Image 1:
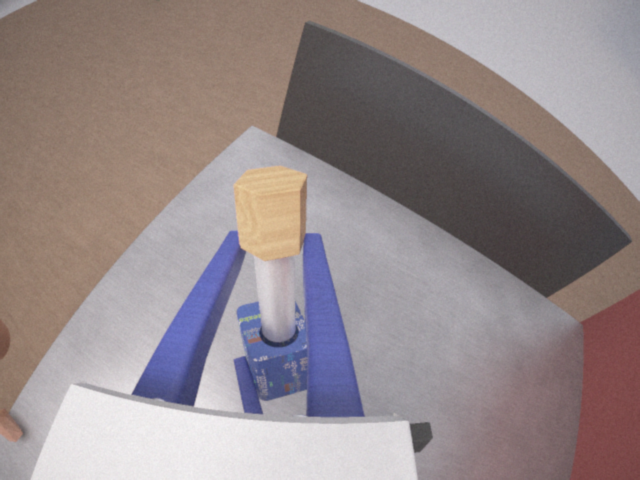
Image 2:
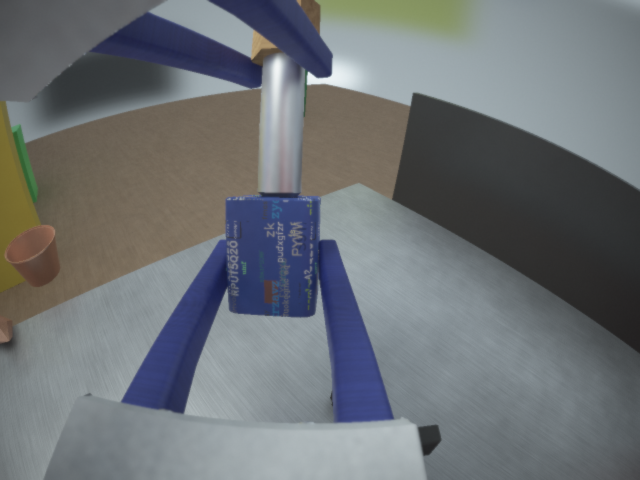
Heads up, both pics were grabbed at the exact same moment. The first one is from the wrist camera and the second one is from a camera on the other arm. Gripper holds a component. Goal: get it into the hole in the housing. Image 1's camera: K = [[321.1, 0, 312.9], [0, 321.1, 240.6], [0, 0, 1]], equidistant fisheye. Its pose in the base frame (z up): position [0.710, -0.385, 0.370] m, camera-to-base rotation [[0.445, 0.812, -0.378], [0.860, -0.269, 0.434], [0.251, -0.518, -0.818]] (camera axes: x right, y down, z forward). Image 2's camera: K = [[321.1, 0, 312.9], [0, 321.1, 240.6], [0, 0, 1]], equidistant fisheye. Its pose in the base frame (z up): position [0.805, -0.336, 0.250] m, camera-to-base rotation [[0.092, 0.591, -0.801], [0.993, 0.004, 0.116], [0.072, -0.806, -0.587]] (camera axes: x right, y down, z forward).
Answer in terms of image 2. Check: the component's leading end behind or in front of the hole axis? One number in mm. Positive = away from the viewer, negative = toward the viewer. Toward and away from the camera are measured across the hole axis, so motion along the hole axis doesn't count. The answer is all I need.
0

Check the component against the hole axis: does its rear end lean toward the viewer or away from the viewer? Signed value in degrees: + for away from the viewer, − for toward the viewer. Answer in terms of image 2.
0

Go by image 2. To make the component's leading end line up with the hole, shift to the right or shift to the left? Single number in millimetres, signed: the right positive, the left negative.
0

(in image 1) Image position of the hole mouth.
(278, 331)

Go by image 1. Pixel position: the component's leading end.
(278, 331)

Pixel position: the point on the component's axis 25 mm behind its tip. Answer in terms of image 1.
(277, 302)

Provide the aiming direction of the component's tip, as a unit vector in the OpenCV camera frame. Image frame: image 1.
[-0.03, 0.83, 0.56]

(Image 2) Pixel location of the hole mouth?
(278, 196)

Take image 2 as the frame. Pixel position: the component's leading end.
(279, 196)

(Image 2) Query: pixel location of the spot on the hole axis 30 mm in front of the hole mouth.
(280, 133)

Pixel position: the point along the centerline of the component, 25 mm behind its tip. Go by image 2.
(280, 143)

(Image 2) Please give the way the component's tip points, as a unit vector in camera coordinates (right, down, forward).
[-0.03, 0.99, 0.17]

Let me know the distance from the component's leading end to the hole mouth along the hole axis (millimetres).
0 mm

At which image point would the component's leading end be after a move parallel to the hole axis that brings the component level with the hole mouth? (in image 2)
(279, 196)

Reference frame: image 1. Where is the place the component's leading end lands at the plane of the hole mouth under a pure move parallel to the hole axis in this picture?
(278, 331)
